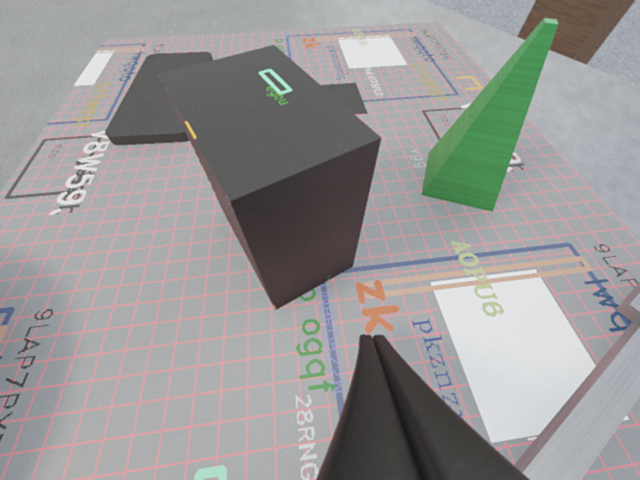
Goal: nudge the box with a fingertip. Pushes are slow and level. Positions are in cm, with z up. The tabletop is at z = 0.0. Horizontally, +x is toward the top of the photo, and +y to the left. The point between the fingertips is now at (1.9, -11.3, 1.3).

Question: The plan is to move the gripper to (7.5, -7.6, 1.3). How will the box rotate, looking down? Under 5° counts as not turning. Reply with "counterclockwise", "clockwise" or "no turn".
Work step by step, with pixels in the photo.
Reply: The push goes from (371, 348) to (298, 248).
In the photo, it goes mostly up.
The center of mass is at (274, 189). Projected to the push's height, it's at (282, 227).
The push's line passes through the center of mass.
Pushing up, through the center of mass, slides it with almost no turn.
Answer: no turn

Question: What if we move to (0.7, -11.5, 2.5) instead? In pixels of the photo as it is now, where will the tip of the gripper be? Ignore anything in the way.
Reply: (383, 373)

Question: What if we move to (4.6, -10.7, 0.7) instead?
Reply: (353, 299)

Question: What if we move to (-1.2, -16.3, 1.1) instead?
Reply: (497, 429)

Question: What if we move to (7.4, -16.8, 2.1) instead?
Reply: (462, 242)
